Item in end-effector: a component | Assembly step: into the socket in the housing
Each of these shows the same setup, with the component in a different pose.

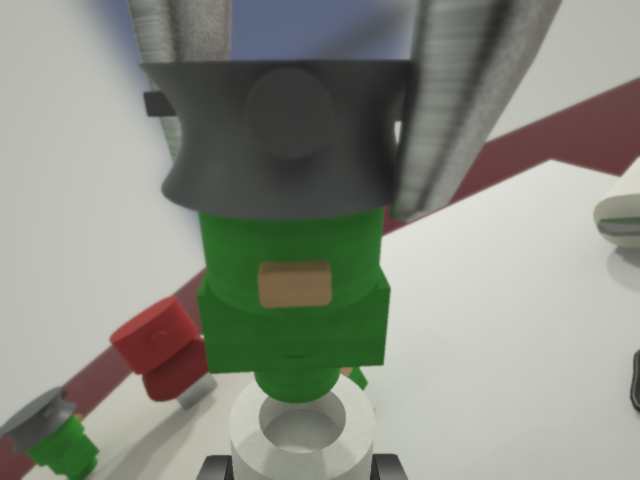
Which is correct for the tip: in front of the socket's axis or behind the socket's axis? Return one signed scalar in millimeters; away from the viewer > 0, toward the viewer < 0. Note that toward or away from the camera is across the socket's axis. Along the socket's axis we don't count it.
1.8
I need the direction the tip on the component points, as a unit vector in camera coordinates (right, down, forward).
[0.01, 0.90, 0.43]

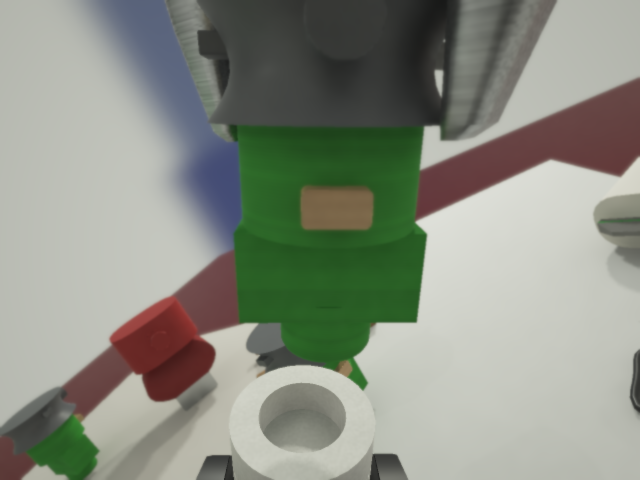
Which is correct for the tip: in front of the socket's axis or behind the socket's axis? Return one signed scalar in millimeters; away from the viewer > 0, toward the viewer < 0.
3.0
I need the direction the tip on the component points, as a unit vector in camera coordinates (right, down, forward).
[-0.01, 0.94, 0.34]

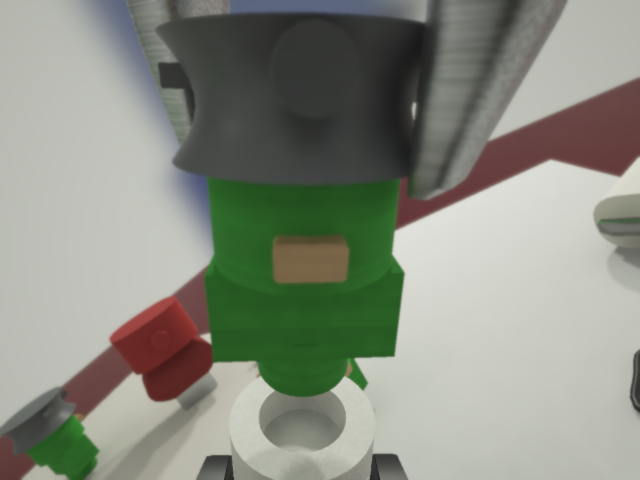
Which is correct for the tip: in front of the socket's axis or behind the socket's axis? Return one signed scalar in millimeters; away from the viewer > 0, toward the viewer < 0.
0.0
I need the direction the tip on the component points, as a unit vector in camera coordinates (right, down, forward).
[-0.01, 0.92, 0.39]

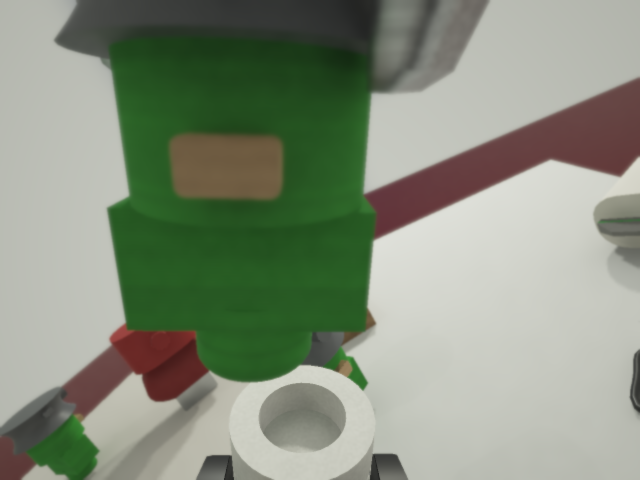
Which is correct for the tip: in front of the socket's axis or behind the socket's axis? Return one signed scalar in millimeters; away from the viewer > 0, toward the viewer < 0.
-9.6
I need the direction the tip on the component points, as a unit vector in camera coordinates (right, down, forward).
[-0.03, 0.94, 0.35]

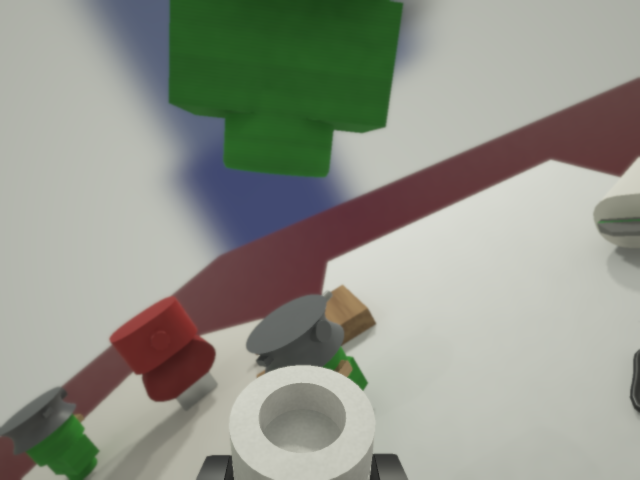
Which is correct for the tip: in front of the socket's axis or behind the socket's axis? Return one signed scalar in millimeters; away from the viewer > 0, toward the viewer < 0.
3.5
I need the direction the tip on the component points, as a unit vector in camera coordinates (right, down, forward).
[-0.10, 0.97, 0.23]

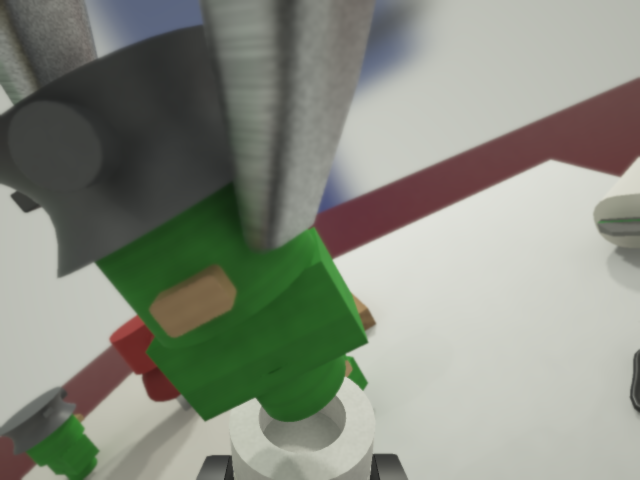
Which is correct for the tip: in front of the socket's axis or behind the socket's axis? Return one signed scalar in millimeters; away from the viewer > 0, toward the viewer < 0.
-3.3
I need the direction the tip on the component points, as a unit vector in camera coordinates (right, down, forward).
[0.48, 0.82, 0.33]

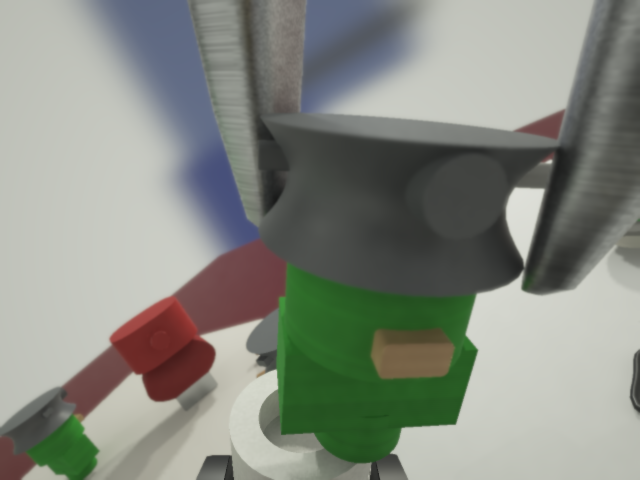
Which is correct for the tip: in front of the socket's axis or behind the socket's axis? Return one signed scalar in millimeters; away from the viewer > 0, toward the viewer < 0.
-3.4
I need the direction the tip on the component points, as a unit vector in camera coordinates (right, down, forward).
[-0.07, 0.92, 0.39]

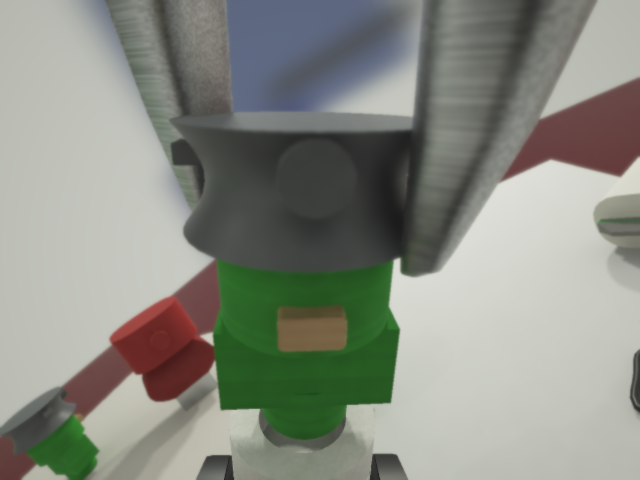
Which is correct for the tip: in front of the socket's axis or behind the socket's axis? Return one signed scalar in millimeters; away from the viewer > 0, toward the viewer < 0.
0.0
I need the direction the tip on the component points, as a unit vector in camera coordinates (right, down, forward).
[-0.01, 0.92, 0.39]
